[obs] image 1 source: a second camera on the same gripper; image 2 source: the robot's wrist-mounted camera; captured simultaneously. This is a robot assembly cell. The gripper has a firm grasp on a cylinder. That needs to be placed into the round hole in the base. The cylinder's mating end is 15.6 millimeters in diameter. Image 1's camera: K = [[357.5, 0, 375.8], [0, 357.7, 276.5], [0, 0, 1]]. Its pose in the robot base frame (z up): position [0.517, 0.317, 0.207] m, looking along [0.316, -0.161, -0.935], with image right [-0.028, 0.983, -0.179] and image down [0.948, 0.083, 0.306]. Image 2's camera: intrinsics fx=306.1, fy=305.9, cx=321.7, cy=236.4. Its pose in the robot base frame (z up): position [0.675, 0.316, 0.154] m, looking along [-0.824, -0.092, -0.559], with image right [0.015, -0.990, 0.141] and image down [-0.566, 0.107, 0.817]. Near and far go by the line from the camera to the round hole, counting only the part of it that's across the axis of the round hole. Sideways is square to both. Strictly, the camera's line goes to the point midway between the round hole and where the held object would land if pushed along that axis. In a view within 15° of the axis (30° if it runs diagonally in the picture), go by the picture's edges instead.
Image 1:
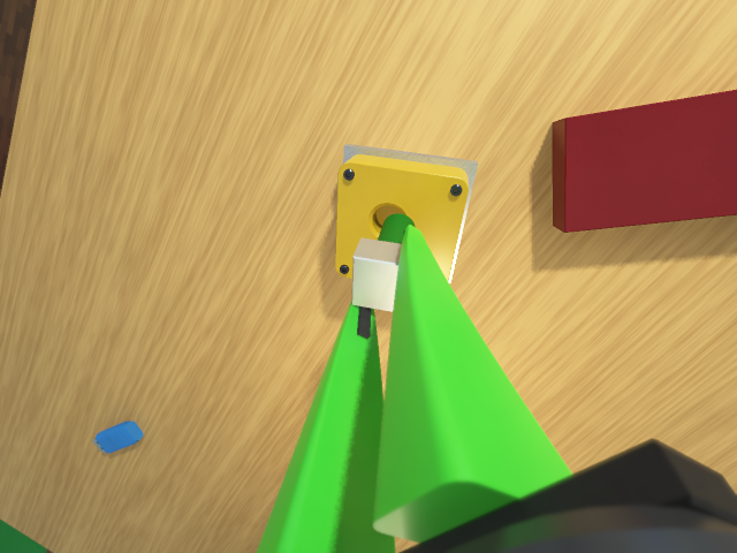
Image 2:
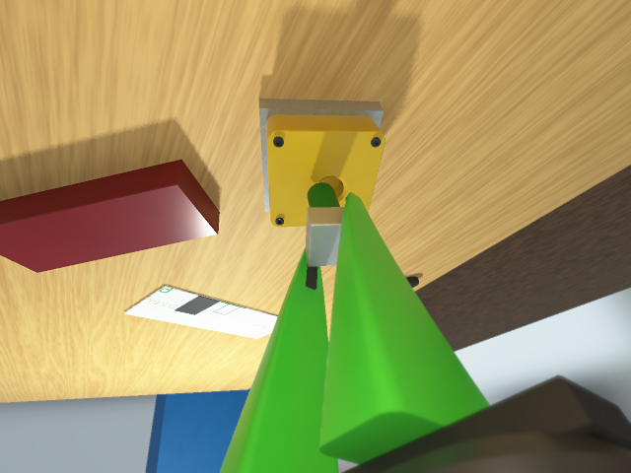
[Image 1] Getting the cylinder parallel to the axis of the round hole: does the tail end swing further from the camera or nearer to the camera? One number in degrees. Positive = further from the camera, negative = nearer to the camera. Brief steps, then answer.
Tip at [398, 228]
30 mm back along its center line: [389, 263]
If it were straight, that would be at [388, 255]
The difference has a component of 7.0 px further from the camera
At about 2.17 px/mm, that's 7.0 / 2.17 = 3.2 mm
Its tail end leans asin(3.2 / 30) = 6° that way, so its tip points nearer to the camera
Answer: -6

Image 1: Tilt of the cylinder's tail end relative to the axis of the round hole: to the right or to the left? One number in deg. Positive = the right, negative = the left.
3
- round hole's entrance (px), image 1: [387, 222]
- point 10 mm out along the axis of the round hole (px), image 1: [384, 230]
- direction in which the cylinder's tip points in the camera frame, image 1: [0.19, -0.59, 0.79]
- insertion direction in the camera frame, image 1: [0.20, -0.49, 0.85]
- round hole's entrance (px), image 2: [330, 191]
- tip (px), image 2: [321, 195]
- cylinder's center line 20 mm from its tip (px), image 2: [326, 214]
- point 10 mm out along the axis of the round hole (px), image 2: [333, 201]
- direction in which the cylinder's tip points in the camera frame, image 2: [-0.14, -0.59, 0.79]
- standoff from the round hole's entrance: 4.1 mm
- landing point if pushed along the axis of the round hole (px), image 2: [319, 190]
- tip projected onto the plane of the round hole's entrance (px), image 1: [400, 225]
